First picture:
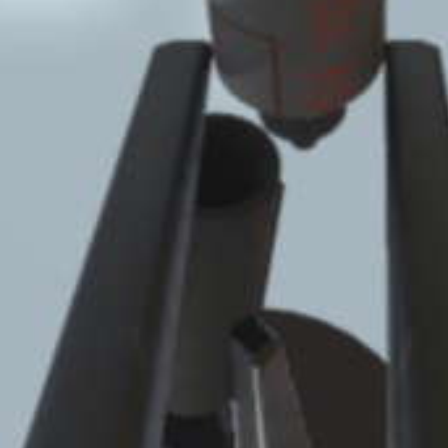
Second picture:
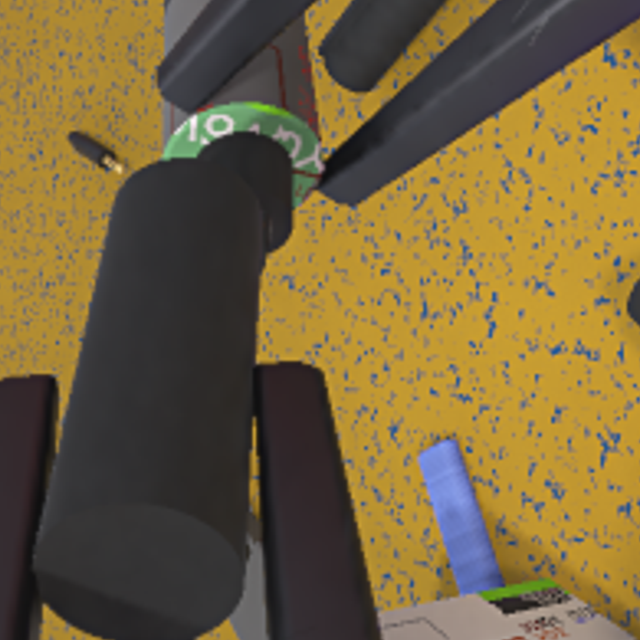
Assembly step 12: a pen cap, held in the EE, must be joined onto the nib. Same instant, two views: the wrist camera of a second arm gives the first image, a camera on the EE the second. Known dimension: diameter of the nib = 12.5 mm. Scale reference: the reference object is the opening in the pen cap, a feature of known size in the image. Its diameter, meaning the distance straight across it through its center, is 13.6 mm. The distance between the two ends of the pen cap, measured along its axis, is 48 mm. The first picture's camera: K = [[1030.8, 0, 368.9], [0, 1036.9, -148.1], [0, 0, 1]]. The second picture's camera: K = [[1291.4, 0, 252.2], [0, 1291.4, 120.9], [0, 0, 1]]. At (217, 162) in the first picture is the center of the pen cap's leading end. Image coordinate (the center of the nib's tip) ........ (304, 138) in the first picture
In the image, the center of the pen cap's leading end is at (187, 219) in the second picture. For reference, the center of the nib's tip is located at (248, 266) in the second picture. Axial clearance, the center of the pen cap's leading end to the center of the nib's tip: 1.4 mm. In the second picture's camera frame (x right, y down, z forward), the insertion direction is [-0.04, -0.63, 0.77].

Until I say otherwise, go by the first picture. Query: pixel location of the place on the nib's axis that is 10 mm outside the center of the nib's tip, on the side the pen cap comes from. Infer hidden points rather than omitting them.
(306, 184)
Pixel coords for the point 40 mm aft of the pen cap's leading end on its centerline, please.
(197, 333)
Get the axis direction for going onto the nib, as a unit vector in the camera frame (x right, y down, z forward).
[0.01, -0.79, -0.62]
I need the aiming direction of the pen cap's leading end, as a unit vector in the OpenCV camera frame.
[0.16, -0.81, -0.57]
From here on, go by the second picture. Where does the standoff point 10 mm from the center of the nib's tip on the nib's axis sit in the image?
(252, 332)
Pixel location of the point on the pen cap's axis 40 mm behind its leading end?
(148, 501)
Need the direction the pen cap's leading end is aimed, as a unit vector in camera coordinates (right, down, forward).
[0.04, -0.52, 0.85]
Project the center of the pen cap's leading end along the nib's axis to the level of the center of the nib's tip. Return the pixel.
(187, 210)
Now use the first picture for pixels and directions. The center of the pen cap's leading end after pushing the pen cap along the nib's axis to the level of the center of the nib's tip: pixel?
(216, 155)
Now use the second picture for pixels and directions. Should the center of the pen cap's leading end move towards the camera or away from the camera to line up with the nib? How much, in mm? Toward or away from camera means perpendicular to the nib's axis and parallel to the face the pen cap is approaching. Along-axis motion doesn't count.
away, 9.2 mm
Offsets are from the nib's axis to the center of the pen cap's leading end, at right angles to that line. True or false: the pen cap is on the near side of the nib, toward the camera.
True
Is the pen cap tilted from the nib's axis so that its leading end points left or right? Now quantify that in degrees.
right, 5°
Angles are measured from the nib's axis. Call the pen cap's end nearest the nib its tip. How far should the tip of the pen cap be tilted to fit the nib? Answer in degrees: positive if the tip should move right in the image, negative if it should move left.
-5°
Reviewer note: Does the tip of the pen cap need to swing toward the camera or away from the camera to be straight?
The tip needs to swing 8° toward the camera.
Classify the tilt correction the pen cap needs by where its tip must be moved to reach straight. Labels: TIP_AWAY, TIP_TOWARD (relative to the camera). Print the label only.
TIP_TOWARD
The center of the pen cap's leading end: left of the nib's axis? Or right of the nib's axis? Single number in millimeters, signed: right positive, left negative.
-6.7
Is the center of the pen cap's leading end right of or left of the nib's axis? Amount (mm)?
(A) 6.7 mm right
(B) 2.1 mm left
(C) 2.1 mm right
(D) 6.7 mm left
D
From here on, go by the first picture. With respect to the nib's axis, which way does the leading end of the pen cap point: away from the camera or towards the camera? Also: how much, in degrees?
away, 2°
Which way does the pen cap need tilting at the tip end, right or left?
Left
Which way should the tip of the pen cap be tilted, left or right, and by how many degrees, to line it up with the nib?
Left, 9 degrees
